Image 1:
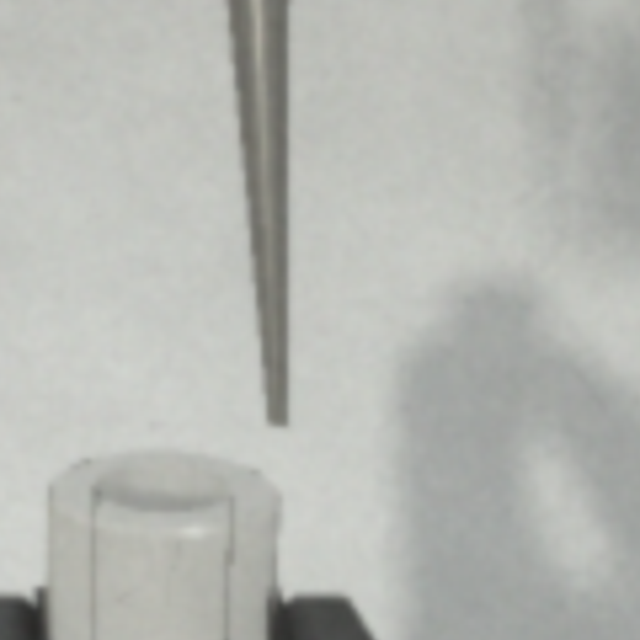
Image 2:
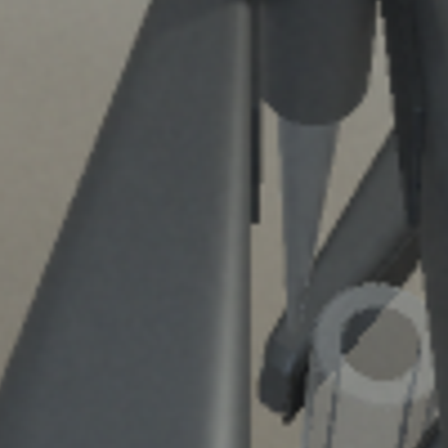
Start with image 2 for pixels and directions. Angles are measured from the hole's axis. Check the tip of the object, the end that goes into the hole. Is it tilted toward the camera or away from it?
Away from it

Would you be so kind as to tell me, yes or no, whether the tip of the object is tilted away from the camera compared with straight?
Yes

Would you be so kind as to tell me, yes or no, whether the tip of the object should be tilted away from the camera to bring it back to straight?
No

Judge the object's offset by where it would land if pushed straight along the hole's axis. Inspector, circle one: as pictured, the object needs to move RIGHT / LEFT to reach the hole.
Right

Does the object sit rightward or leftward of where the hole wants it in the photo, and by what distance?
Leftward, 9.5 mm
